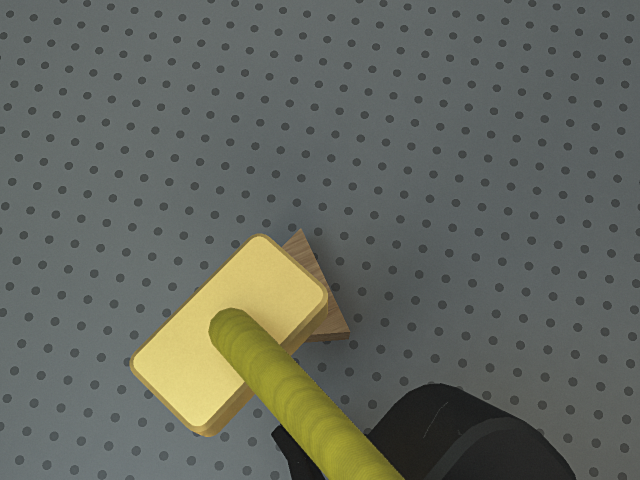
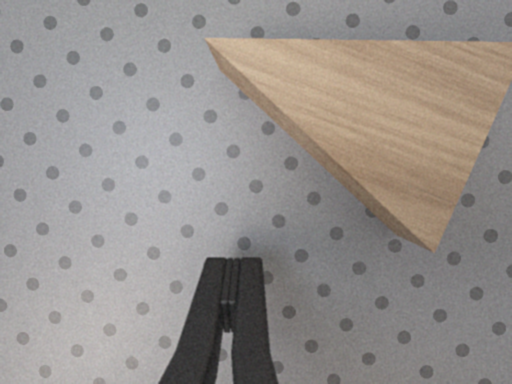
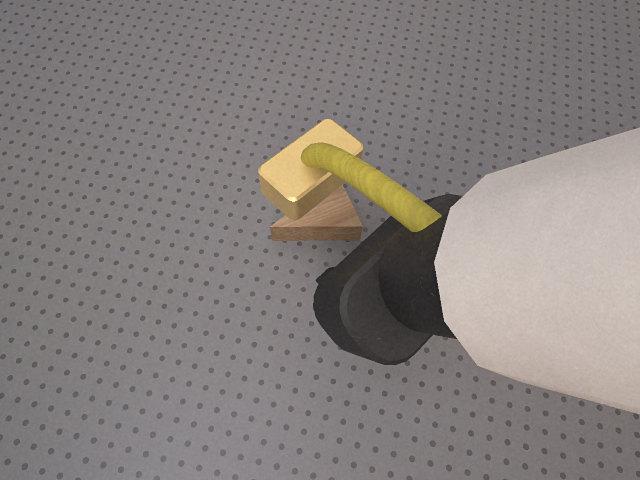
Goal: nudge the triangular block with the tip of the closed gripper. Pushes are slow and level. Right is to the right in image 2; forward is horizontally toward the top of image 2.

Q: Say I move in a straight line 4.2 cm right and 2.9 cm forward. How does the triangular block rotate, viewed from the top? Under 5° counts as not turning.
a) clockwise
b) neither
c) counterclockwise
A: c
